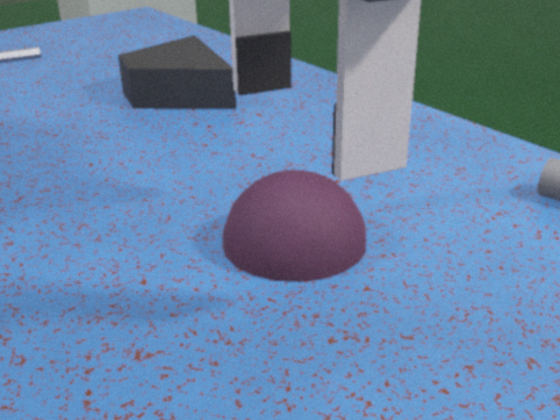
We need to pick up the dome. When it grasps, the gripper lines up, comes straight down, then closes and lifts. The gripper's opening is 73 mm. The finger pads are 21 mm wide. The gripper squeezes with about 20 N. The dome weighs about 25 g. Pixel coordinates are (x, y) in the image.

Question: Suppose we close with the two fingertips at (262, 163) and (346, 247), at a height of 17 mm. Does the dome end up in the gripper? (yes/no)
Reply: no
